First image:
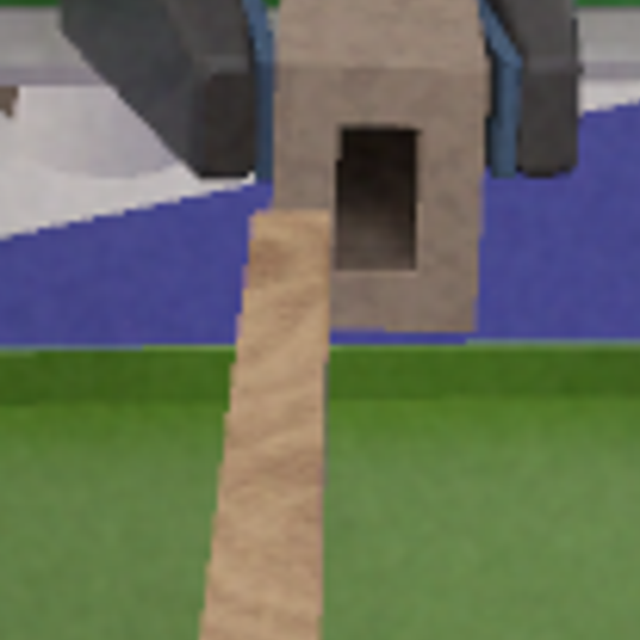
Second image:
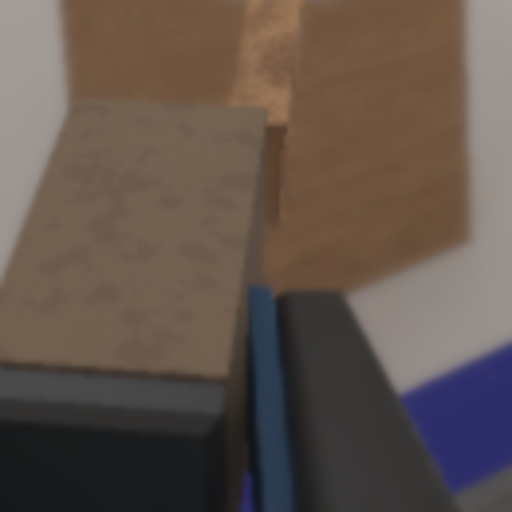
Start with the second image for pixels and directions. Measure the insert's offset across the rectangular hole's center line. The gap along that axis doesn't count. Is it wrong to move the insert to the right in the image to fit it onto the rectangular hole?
Yes

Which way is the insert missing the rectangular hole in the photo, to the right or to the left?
It's missing it to the right.

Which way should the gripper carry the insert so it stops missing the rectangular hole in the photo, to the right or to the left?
It should carry it to the left.

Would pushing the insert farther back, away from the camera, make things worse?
Yes

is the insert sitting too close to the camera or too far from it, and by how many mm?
too far from the camera, 0.9 mm

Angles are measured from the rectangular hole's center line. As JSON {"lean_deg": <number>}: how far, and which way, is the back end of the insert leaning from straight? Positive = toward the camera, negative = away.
{"lean_deg": 4}

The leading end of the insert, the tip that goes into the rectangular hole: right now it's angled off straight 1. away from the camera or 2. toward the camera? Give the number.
1
